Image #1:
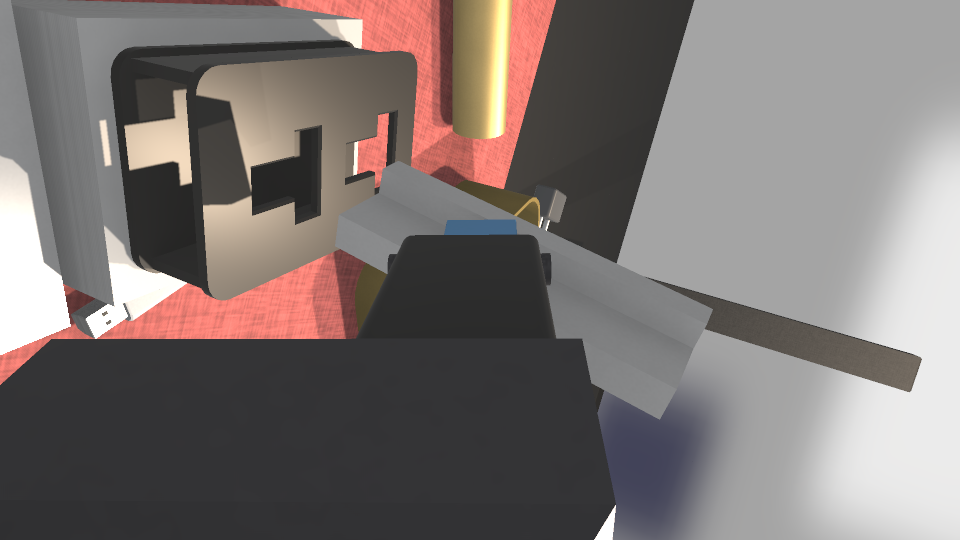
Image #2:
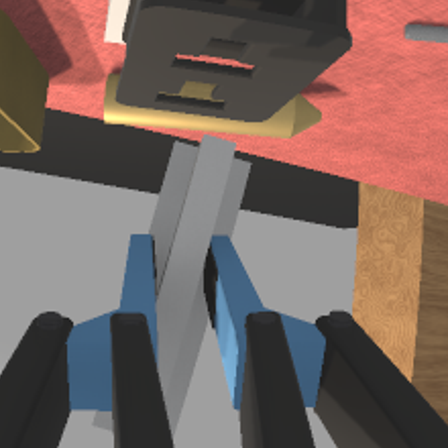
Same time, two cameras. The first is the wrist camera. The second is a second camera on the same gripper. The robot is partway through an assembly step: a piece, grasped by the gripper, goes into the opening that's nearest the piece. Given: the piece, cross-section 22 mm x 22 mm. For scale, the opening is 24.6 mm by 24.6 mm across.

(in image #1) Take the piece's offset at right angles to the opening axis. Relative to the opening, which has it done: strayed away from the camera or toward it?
toward

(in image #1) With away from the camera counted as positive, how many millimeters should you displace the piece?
3.4 mm

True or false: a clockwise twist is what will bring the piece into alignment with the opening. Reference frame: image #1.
True

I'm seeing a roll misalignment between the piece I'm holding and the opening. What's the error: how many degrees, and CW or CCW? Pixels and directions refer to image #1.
6.1° CCW

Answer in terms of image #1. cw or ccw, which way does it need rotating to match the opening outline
cw

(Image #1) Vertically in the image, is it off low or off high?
Low

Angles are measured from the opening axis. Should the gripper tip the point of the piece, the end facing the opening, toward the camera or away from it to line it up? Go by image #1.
Away from it

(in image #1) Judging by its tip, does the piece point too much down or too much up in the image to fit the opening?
up

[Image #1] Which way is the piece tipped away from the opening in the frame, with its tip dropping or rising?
rising

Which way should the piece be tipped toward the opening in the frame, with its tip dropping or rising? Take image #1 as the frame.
dropping
